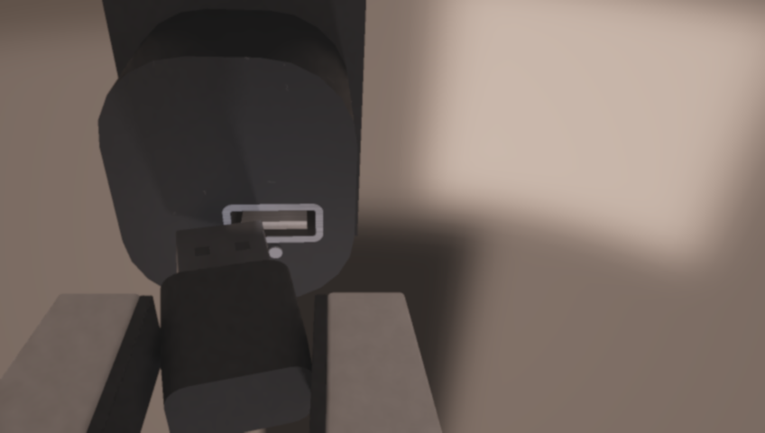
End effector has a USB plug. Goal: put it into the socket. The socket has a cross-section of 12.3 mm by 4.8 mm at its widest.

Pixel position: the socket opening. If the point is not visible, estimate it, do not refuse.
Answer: (273, 223)

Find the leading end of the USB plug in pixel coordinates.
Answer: (220, 236)

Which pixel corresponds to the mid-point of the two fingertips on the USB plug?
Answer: (238, 322)

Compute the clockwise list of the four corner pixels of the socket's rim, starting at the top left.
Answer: (229, 210), (315, 209), (316, 235), (232, 237)

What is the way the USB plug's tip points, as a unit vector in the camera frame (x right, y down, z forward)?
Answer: [-0.29, -0.56, 0.77]

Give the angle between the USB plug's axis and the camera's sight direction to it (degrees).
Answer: 37°

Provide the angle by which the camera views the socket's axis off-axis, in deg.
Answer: 36°

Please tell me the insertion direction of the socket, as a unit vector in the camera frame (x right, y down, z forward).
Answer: [-0.10, -0.58, 0.81]

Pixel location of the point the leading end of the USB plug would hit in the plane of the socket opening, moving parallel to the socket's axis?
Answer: (222, 229)

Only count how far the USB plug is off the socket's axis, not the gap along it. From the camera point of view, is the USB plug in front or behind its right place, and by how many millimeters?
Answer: Behind, 2.3 mm

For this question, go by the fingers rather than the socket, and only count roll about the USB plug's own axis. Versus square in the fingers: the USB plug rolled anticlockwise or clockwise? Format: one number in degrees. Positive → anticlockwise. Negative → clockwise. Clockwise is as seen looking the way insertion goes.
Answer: 0

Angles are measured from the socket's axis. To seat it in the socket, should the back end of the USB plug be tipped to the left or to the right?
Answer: left
